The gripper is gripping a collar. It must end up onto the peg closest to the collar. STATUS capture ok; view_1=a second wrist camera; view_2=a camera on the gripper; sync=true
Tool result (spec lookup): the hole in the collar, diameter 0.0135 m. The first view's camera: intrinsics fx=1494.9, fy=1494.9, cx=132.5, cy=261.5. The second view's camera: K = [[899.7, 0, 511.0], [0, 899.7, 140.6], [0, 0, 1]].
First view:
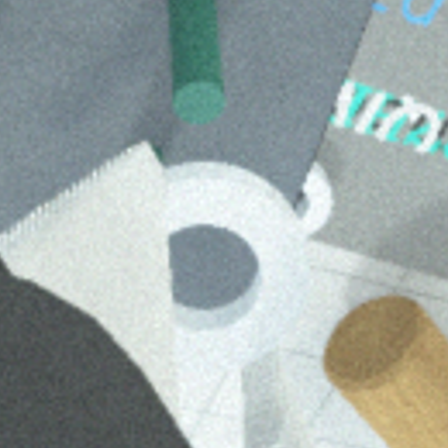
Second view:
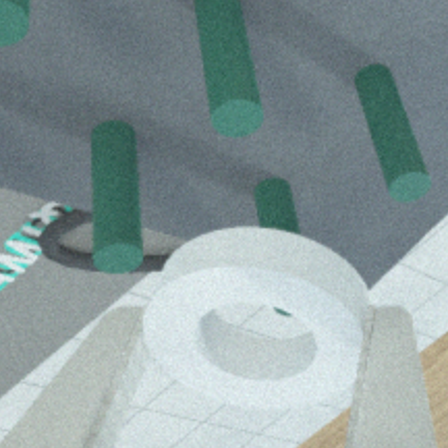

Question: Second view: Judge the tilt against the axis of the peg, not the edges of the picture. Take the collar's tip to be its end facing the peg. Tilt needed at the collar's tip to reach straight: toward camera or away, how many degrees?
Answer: Toward, 7°
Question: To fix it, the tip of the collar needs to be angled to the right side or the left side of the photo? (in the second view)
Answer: It needs to be angled to the left side.
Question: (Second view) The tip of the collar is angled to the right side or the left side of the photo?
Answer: It is angled to the right side.
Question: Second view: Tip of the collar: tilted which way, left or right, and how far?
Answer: 19° to the right
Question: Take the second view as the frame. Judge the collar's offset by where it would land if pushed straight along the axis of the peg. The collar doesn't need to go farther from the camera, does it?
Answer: No, it doesn't.
